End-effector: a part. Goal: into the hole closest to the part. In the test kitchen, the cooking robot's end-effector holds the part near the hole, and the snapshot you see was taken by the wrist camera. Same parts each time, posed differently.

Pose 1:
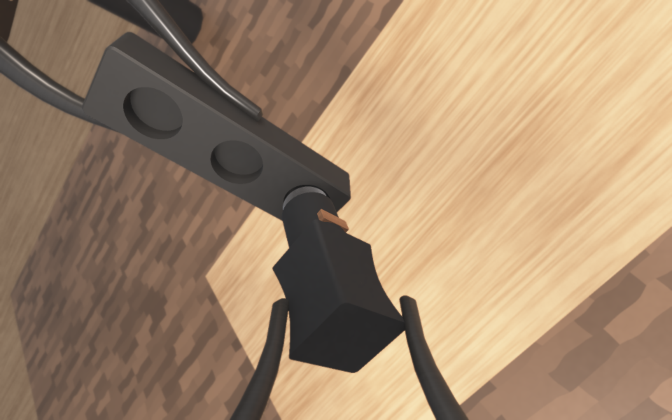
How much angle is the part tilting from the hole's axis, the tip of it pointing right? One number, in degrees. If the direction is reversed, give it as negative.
-14
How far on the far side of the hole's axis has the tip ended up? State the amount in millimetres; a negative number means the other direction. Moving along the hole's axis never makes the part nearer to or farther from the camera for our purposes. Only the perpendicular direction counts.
-1.9
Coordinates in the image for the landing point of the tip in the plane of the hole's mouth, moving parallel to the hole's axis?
[305, 200]
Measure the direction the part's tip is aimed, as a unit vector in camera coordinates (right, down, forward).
[-0.25, -0.60, 0.76]

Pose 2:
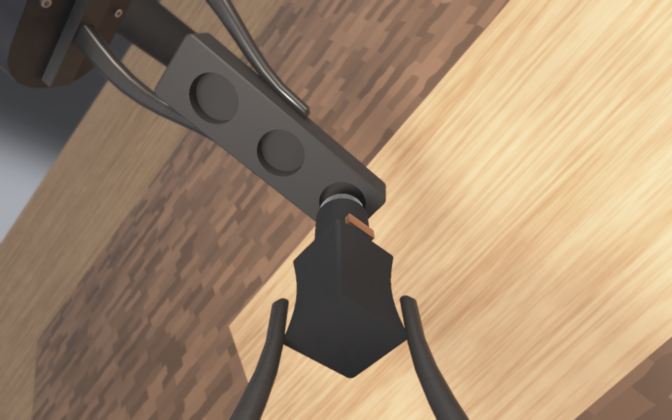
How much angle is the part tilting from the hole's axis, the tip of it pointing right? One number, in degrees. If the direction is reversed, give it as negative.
-8
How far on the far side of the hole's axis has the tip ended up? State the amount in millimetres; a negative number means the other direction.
2.6
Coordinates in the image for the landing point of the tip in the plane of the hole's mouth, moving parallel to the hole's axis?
[342, 208]
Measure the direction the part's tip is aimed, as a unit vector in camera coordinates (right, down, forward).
[0.00, -0.54, 0.84]

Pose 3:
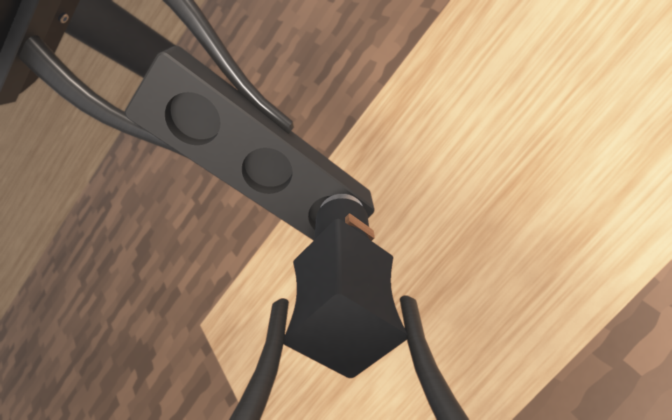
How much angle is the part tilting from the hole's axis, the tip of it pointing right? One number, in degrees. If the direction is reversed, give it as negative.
2
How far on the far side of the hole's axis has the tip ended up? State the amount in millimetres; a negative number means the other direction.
-2.6
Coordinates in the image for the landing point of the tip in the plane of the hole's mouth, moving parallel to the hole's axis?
[341, 211]
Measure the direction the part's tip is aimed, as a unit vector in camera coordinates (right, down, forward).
[0.00, -0.54, 0.84]

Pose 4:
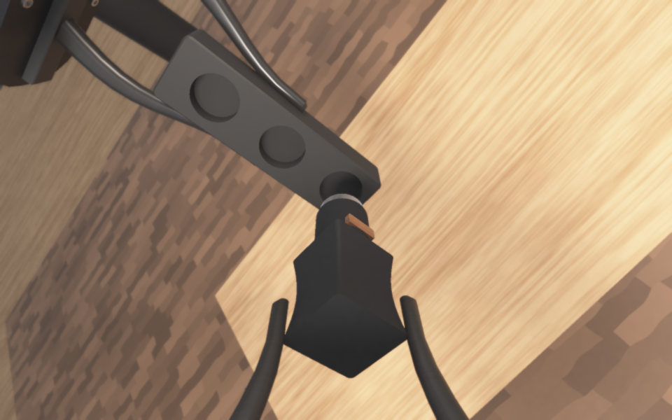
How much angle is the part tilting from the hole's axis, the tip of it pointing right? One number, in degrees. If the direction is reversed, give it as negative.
0
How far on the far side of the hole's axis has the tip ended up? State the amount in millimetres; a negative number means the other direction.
0.0
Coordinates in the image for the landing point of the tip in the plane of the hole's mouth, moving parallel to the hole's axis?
[341, 190]
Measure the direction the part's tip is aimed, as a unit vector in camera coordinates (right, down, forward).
[0.00, -0.54, 0.84]

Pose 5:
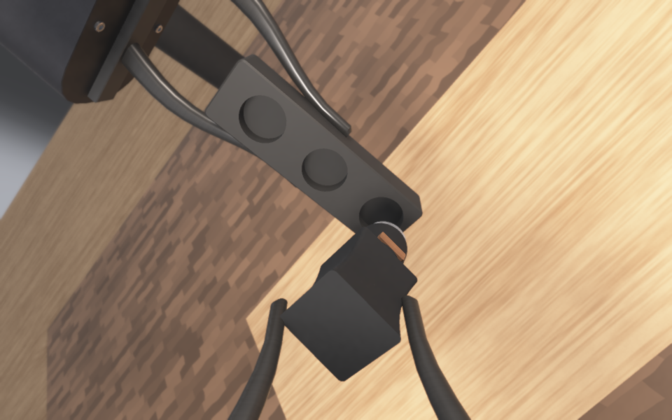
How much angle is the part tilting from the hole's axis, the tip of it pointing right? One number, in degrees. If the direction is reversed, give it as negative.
12
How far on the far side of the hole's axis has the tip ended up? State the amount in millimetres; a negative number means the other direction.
5.9
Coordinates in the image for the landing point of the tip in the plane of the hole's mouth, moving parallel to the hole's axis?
[384, 226]
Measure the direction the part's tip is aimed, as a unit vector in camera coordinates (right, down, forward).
[0.31, -0.30, 0.90]

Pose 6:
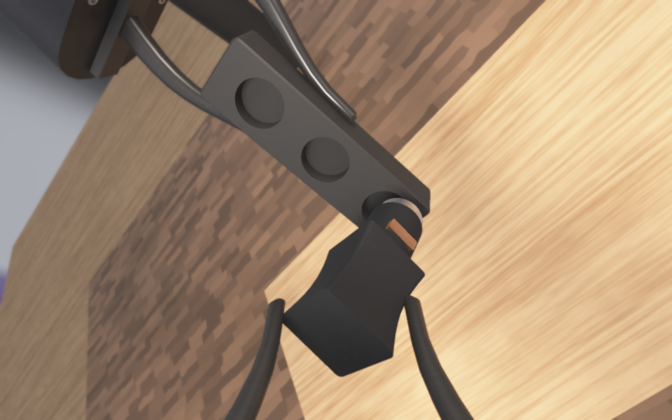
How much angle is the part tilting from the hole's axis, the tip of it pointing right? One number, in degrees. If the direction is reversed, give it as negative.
13
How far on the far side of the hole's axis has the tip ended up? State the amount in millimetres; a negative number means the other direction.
-0.6
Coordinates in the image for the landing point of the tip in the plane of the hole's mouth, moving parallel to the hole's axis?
[401, 213]
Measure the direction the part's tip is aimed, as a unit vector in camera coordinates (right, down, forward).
[0.41, -0.50, 0.76]

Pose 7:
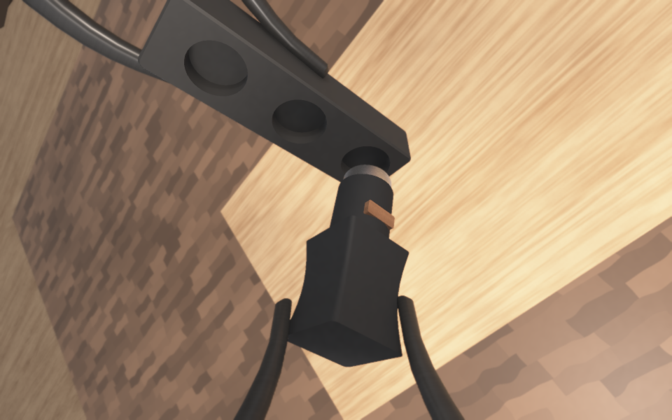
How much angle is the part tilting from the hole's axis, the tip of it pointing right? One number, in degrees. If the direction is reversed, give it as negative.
10
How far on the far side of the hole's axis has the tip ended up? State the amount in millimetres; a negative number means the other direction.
-0.1
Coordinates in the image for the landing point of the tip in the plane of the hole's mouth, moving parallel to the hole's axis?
[366, 164]
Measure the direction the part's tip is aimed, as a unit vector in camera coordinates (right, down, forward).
[0.17, -0.77, 0.61]

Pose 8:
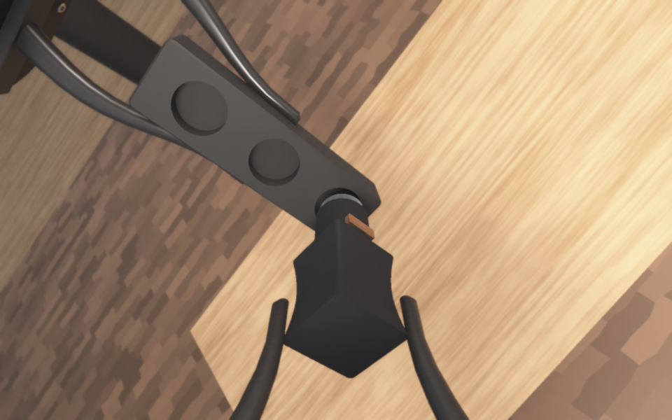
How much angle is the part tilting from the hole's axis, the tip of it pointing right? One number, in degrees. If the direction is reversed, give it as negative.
5
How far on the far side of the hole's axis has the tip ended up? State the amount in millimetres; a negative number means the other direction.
1.3
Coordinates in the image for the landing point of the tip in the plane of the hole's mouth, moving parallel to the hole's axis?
[341, 210]
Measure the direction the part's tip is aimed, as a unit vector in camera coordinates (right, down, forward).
[0.00, -0.54, 0.84]
